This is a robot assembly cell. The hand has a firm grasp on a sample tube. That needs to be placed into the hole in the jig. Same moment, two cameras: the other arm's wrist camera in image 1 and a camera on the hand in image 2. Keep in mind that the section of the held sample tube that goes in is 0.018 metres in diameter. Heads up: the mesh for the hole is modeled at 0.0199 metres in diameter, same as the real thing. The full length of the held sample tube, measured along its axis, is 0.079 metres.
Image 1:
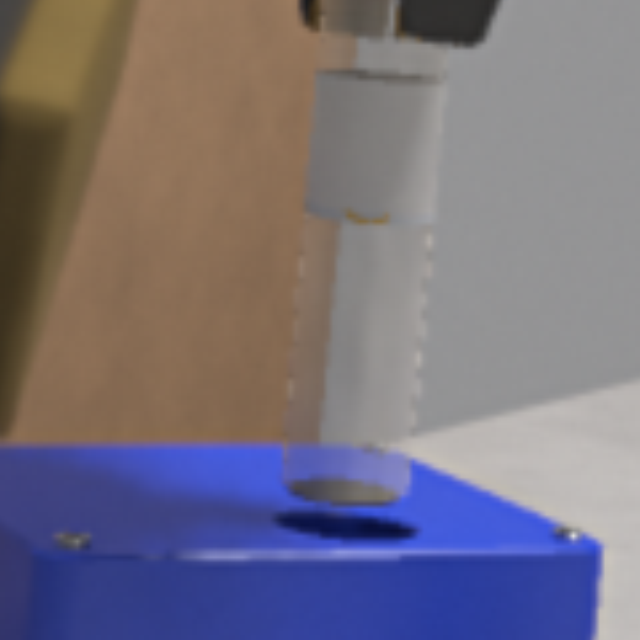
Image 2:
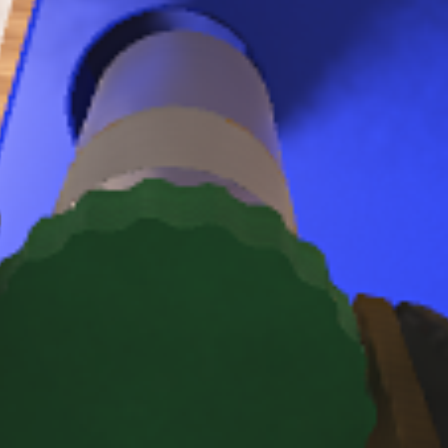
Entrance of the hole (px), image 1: (346, 524)
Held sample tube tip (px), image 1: (344, 492)
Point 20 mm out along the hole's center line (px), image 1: (359, 381)
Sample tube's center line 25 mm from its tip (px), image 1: (359, 314)
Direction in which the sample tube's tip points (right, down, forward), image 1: [-0.09, 1.00, 0.04]
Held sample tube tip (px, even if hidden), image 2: (181, 119)
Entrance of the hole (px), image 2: (168, 107)
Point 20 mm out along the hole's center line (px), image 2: (171, 160)
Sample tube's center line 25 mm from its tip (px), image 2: (177, 179)
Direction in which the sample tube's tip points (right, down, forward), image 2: [0.03, -0.33, 0.94]
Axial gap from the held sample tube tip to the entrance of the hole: 4 mm
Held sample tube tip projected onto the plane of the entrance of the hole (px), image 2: (180, 109)
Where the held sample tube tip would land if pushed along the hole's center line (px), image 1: (341, 522)
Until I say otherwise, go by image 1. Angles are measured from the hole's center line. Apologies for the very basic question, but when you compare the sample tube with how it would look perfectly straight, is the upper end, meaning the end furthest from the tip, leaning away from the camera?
No
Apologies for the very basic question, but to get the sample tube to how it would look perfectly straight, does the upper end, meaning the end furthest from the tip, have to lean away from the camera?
Yes
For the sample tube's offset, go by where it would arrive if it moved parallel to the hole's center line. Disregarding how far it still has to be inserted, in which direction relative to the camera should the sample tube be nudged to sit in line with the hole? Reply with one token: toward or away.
toward
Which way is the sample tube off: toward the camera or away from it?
Away from the camera, 1 mm.
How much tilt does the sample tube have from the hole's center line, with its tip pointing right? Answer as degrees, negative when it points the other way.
0
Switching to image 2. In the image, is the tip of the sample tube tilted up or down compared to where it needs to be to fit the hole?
down
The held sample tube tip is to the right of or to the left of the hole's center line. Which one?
Right
